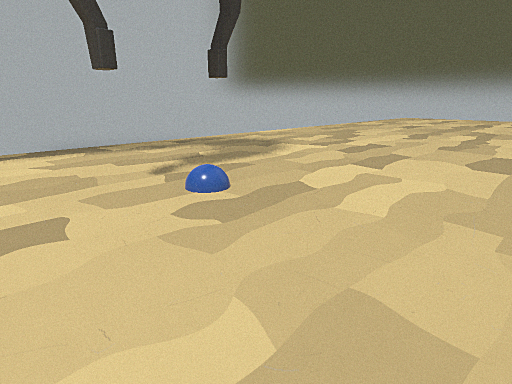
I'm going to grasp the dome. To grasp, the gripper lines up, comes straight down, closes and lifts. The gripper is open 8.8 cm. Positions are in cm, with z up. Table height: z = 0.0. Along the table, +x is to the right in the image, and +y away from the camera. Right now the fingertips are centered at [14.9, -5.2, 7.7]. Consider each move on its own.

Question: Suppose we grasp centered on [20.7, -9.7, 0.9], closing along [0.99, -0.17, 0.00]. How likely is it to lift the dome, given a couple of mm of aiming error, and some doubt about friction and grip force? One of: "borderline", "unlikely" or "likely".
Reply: borderline

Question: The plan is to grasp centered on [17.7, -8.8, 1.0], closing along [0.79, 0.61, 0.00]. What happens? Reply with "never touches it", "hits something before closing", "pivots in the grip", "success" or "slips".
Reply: slips

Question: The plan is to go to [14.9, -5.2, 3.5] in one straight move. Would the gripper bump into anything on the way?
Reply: No

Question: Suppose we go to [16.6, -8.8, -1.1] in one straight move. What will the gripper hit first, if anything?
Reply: The table
